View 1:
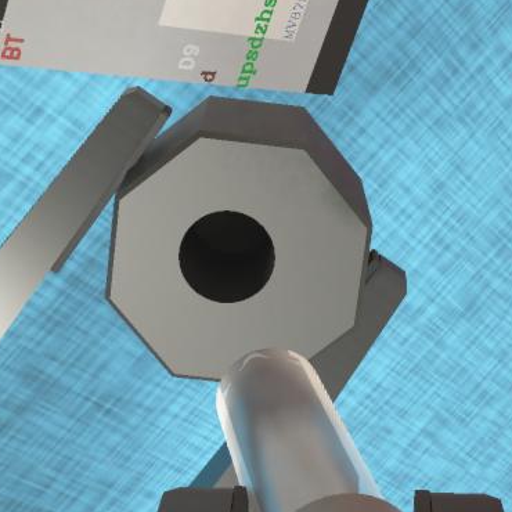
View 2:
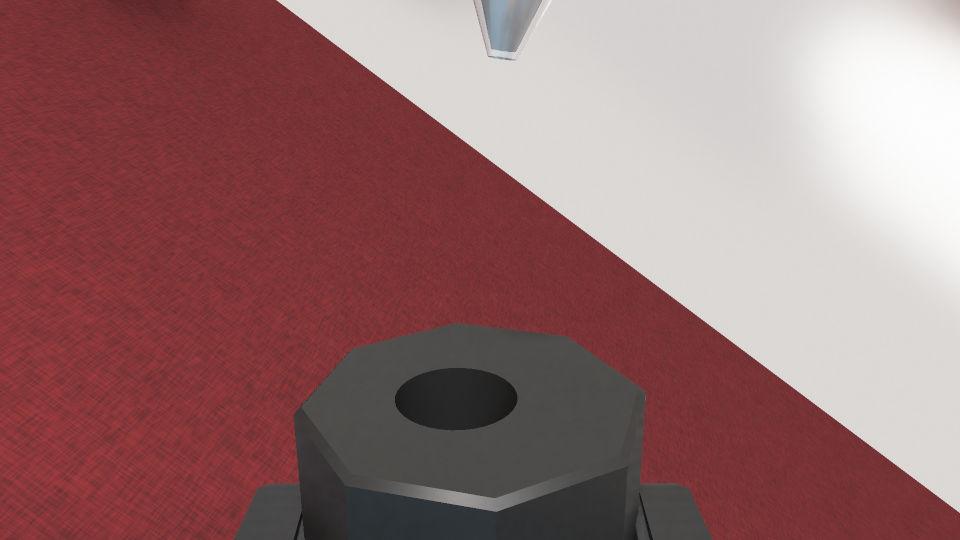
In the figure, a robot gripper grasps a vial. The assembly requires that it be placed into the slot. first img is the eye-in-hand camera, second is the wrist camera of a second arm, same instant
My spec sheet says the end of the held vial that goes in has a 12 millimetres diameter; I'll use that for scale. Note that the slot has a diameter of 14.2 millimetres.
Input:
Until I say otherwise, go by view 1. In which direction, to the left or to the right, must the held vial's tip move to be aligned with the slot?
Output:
Left

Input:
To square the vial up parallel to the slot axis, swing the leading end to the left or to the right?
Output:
Right

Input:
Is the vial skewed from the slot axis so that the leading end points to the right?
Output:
No

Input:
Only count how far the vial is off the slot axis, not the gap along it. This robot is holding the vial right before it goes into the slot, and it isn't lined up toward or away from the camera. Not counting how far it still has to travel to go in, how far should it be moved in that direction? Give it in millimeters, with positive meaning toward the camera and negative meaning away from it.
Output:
+1.5 mm

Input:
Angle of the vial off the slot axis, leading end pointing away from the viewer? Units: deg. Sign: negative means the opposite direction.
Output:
1.1

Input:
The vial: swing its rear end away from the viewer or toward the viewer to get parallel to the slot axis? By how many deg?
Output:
Away, 1.1°
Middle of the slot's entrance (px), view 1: [226, 257]
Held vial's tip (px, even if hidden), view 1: [255, 364]
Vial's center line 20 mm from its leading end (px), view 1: [283, 431]
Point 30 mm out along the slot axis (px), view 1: [217, 324]
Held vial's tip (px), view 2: [502, 58]
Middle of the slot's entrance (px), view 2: [456, 397]
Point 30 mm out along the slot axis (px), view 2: [452, 145]
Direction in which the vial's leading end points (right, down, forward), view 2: [-0.13, 0.95, 0.29]
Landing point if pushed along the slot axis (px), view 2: [500, 391]
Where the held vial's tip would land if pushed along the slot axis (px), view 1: [260, 270]

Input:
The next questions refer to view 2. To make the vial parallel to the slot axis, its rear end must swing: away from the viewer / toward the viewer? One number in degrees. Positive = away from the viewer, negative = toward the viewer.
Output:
-5.7

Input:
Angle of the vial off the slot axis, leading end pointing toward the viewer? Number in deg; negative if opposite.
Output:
5.7

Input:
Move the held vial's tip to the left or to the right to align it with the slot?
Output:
Left

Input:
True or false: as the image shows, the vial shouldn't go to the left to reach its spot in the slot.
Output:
False
